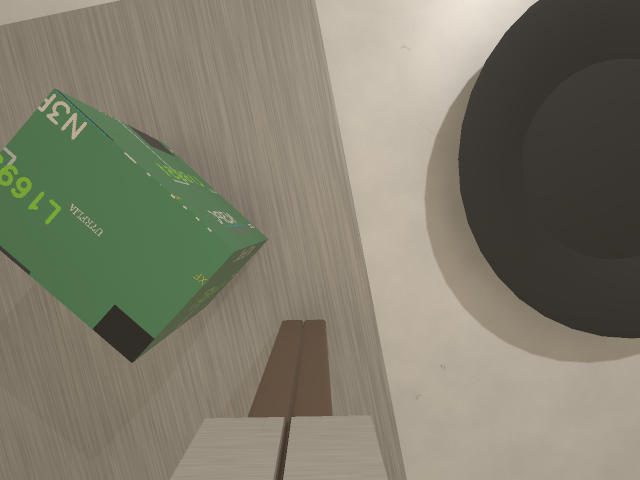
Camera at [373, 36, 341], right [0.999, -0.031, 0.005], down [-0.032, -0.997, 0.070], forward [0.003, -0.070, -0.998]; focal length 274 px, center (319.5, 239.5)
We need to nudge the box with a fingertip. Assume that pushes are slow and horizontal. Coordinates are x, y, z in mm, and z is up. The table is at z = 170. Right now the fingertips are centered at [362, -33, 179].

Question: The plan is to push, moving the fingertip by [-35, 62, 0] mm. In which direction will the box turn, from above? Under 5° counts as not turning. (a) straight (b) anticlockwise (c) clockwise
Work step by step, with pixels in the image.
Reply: The push goes from [304, 335] to [241, 236].
In the image, it goes mostly up.
The center of mass is at [151, 228]. Projected to the push's height, it's at [178, 226].
The push's line passes right of the center of mass.
Pushing up, right of the center of mass, turns it counterclockwise.
Answer: b

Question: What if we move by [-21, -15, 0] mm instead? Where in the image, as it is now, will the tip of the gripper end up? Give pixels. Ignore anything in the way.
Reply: [270, 360]

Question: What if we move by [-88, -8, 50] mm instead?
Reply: [91, 410]

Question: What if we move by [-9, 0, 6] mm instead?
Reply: [288, 341]
